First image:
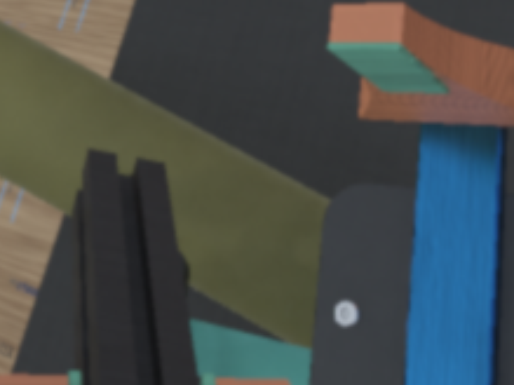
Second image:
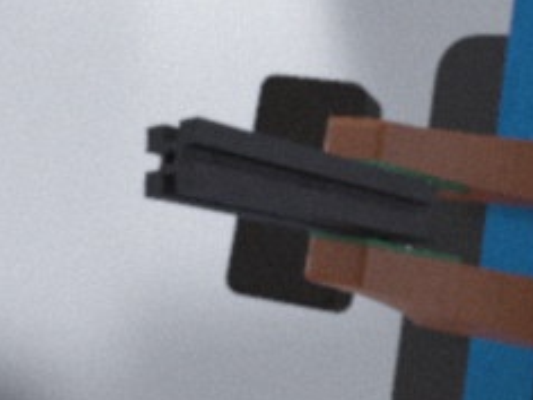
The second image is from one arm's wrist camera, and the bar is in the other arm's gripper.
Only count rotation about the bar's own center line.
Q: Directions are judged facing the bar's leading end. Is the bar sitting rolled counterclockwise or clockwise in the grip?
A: counterclockwise
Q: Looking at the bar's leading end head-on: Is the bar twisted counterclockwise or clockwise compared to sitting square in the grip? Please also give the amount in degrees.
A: counterclockwise, 12.0°
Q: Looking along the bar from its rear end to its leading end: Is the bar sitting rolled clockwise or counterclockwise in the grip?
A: clockwise
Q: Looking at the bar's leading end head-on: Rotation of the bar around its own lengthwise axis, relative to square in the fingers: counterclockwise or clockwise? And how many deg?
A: counterclockwise, 12.0°
